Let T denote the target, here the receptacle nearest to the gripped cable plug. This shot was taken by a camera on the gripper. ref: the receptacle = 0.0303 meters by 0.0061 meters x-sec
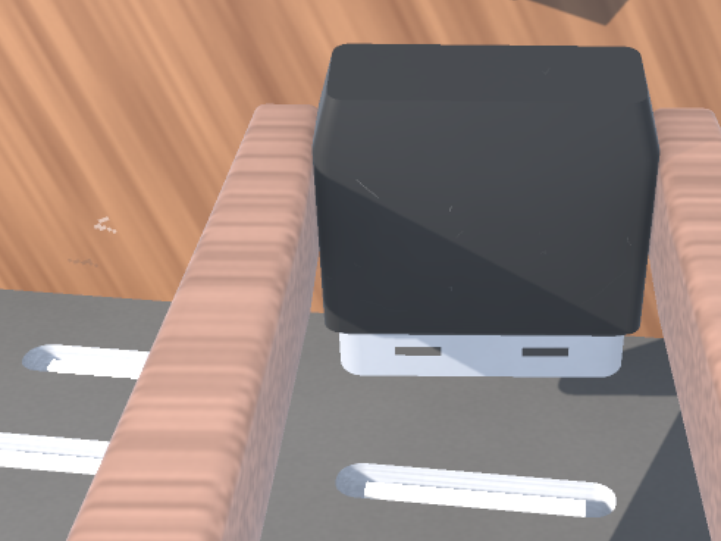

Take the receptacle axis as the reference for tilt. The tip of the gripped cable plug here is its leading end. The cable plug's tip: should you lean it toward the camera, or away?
toward
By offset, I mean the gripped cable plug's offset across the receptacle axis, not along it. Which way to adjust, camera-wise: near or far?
Near.
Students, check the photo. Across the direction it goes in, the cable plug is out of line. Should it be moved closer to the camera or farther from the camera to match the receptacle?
Closer
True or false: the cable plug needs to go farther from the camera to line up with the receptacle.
False
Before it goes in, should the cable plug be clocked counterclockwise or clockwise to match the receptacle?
clockwise
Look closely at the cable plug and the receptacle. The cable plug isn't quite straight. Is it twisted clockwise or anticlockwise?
anticlockwise
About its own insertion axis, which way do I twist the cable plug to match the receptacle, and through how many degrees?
Clockwise, through 7 degrees.
